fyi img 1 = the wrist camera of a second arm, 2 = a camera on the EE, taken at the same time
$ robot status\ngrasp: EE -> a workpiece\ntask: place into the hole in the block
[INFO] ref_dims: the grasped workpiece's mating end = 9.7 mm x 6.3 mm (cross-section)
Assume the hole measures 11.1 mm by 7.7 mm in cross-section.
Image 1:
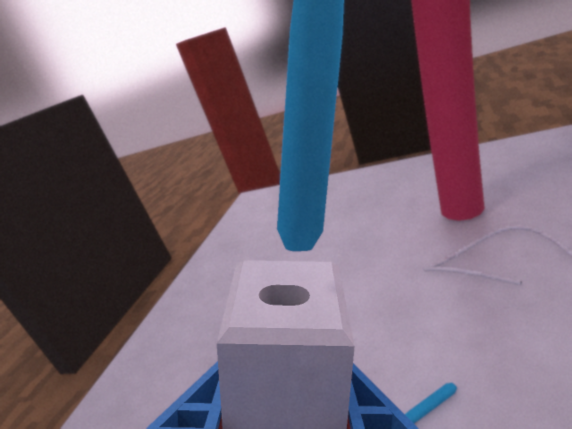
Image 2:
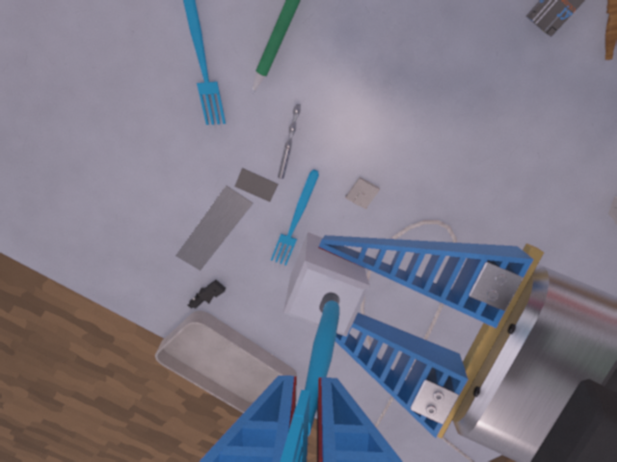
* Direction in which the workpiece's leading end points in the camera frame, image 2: [0.13, -0.15, 0.98]
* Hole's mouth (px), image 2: (329, 303)
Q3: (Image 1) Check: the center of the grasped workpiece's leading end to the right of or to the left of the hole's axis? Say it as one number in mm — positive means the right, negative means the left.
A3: 3
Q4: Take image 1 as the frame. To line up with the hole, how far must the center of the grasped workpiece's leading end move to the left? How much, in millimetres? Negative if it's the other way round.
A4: 3
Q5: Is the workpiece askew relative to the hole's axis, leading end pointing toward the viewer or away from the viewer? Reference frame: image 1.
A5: Toward
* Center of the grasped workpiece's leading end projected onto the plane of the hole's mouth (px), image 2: (331, 298)
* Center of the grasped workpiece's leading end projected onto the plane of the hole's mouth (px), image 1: (297, 294)
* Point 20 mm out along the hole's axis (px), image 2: (330, 324)
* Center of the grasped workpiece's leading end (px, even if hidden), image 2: (332, 309)
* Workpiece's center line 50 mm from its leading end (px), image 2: (319, 363)
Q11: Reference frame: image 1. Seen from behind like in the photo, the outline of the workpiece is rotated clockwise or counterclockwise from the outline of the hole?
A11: counterclockwise
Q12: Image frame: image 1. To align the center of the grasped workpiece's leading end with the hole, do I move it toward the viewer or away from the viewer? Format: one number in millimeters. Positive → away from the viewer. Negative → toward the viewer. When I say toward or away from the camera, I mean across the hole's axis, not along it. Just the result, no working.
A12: 0
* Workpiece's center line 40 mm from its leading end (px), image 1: (315, 39)
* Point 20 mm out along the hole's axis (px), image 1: (285, 209)
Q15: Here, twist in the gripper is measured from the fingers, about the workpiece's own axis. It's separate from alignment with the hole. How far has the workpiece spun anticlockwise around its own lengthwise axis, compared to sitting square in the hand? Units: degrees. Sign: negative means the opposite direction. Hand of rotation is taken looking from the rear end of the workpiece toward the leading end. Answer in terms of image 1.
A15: 0
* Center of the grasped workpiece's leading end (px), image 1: (298, 248)
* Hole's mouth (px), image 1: (284, 294)
